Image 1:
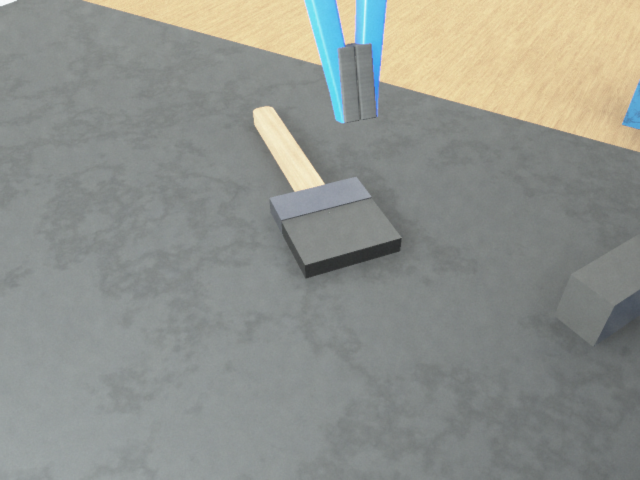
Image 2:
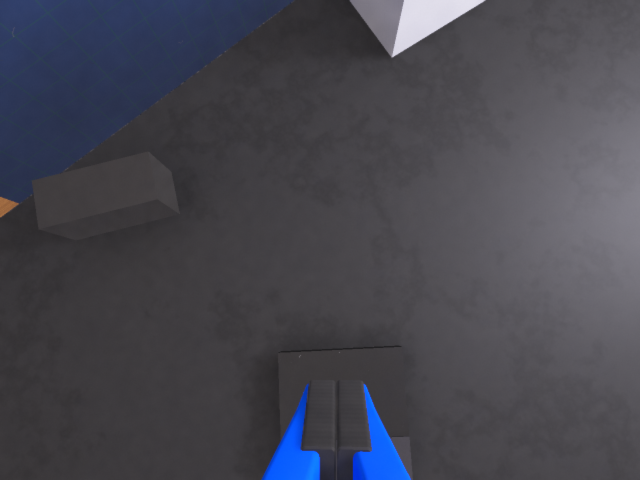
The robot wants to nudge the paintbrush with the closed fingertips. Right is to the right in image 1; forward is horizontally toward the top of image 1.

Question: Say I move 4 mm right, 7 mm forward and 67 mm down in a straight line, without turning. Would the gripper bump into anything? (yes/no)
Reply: no
